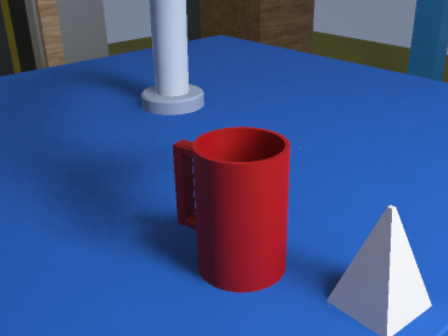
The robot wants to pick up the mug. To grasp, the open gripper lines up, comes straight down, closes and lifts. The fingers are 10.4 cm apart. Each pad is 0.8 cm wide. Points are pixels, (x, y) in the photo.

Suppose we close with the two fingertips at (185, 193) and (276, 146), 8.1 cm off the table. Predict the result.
It's held firmly, and lifts cleanly.
